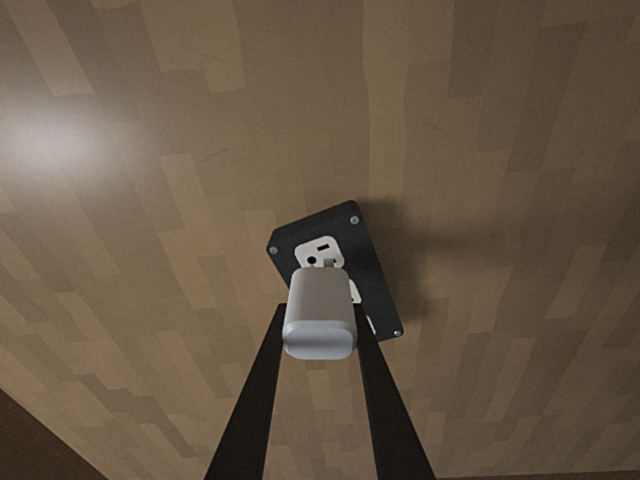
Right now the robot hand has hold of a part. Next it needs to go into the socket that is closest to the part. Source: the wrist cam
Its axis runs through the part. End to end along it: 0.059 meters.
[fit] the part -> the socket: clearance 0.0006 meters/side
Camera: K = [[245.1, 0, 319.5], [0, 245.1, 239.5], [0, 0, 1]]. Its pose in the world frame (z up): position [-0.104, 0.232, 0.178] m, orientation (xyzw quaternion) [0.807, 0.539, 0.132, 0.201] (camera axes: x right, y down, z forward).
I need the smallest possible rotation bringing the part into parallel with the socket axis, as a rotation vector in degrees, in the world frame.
[-1, -1, 0]

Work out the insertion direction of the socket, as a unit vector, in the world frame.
[0.00, 0.00, -1.00]

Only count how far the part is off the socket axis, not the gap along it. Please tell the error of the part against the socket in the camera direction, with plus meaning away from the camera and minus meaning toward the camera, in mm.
+1.3 mm

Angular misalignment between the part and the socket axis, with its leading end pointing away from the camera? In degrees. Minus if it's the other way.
-1

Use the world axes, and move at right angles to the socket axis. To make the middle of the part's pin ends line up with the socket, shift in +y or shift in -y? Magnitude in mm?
+y, 0.1 mm

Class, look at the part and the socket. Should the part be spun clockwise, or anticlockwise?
anticlockwise

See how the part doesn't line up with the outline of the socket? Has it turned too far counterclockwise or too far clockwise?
clockwise

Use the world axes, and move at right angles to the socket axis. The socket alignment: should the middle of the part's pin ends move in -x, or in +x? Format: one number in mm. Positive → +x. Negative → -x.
-1.4
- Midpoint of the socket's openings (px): (319, 257)
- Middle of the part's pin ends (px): (320, 267)
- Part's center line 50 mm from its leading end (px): (319, 328)
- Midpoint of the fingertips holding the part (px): (319, 306)
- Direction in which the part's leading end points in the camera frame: [0.01, -0.49, 0.87]
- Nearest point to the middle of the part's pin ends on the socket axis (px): (319, 265)
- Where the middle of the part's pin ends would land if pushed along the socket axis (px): (320, 259)
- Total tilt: 1°
